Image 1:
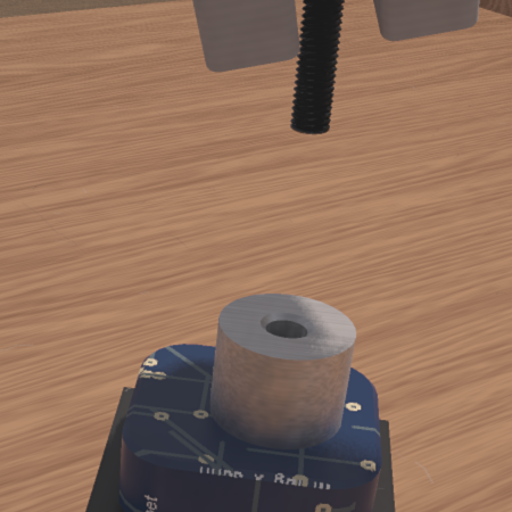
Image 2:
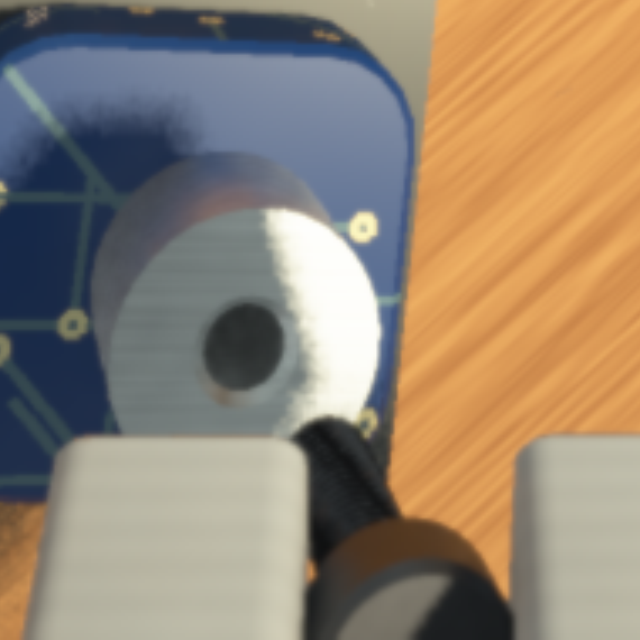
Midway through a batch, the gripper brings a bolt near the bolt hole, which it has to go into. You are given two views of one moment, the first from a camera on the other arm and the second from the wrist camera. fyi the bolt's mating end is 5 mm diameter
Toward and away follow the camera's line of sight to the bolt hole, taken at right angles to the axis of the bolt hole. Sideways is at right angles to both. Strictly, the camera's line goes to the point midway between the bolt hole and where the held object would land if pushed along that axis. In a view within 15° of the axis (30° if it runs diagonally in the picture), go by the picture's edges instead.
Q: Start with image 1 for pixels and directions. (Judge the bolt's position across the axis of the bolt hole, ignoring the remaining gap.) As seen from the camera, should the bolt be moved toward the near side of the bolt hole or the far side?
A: near

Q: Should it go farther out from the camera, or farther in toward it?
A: Farther in toward the camera, 3.7 mm.

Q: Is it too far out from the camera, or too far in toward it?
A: Too far out from the camera, 3.7 mm.
